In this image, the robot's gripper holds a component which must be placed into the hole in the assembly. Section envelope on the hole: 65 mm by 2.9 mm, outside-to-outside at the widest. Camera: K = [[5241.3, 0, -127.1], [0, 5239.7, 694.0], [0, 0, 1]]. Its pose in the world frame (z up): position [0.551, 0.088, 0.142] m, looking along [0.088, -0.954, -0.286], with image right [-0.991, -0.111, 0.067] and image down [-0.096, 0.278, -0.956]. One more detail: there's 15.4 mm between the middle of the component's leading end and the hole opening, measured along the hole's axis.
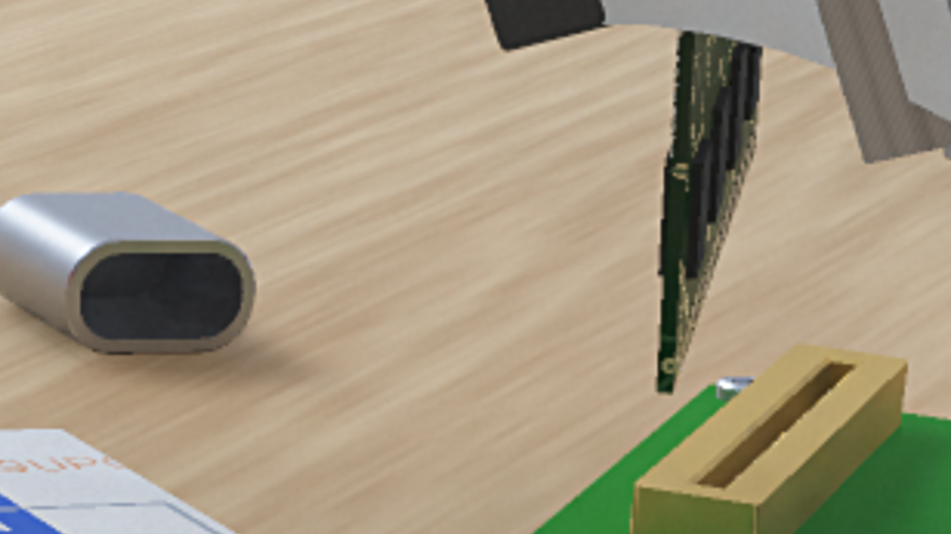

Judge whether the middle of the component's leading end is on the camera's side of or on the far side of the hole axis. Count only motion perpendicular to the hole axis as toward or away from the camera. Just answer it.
Camera's side
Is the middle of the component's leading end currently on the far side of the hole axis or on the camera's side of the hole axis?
Camera's side
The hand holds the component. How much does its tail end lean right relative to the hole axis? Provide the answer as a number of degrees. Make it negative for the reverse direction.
-3
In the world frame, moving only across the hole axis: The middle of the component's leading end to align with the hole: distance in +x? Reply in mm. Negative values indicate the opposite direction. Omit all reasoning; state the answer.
-9.0
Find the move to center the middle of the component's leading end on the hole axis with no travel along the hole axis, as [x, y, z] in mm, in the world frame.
[-9.0, -2.4, 0.0]
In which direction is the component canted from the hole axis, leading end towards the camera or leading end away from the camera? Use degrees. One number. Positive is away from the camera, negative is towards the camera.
12
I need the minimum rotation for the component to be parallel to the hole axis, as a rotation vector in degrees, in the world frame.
[12, -3, 0]
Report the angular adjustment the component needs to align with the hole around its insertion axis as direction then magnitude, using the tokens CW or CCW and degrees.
CW 7
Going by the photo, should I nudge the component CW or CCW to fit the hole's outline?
Nudge it 7° CW.
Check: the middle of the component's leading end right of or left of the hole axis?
Left
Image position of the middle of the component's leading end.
(708, 266)
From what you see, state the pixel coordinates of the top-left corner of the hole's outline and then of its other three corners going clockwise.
(692, 482), (831, 357), (857, 361), (721, 487)
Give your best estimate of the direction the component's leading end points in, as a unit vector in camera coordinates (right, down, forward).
[0.01, 0.89, 0.47]
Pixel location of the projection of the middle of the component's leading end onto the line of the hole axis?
(797, 269)
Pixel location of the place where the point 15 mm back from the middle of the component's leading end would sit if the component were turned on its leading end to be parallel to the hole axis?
(725, 118)
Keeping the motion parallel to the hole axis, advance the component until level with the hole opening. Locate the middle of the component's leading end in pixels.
(690, 415)
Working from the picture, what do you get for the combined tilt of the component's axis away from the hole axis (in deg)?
12
